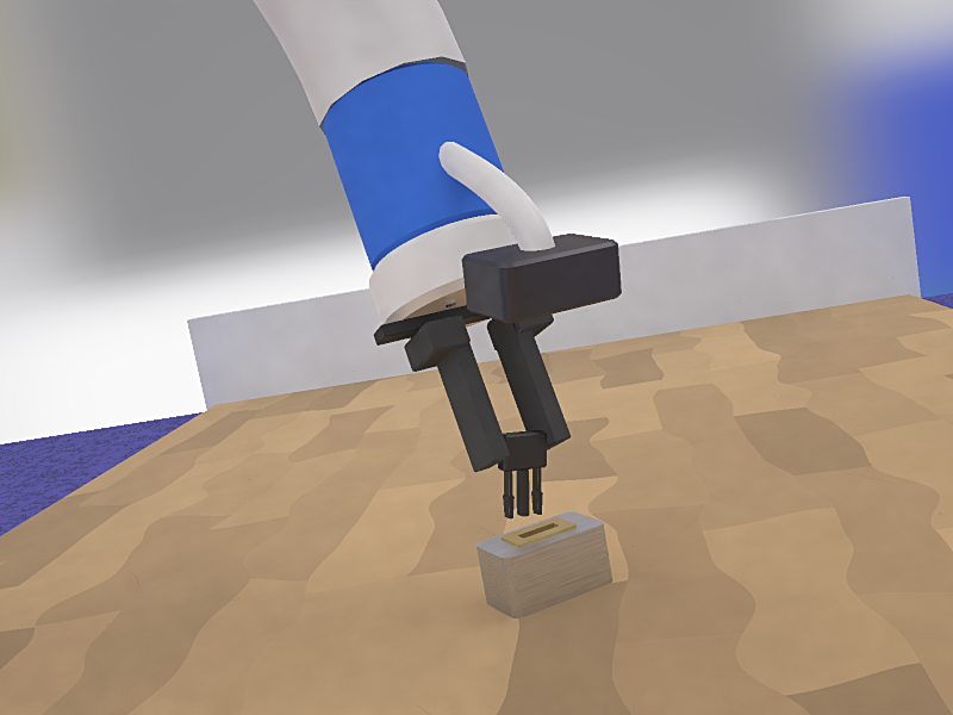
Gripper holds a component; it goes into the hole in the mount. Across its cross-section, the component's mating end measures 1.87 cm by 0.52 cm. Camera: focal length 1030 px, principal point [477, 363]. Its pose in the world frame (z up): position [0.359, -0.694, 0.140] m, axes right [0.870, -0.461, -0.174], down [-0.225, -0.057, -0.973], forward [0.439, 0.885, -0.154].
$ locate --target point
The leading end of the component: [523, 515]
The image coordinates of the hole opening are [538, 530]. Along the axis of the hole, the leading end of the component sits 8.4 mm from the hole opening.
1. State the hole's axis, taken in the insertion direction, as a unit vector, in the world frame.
[0.00, 0.00, -1.00]
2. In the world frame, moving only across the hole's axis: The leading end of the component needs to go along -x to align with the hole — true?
no
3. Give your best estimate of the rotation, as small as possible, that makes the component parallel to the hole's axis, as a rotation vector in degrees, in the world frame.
[0, -10, 0]
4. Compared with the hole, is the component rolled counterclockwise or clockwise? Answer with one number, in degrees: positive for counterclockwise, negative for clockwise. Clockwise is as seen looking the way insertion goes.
0
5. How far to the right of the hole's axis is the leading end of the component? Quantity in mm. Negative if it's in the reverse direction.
-5.7
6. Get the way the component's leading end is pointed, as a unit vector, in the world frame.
[-0.18, 0.00, -0.98]
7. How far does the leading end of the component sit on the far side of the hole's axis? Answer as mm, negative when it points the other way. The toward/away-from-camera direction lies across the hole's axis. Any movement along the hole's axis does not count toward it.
-0.7
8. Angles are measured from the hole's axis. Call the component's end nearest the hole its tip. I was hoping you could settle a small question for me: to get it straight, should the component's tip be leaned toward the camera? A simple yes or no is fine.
No
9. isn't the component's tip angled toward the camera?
yes
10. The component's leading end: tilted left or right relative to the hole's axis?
left
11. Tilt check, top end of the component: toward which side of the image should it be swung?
Left
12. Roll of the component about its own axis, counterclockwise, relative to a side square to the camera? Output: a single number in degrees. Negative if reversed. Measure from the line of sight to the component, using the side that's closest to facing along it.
30
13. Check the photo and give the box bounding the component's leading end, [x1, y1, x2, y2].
[504, 512, 542, 518]
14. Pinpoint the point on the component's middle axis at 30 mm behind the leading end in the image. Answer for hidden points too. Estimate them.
[522, 450]
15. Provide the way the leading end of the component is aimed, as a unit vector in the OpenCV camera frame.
[0.02, 1.00, 0.08]
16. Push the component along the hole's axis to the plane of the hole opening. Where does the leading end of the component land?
[526, 533]
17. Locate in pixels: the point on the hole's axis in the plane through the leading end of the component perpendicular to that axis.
[535, 513]
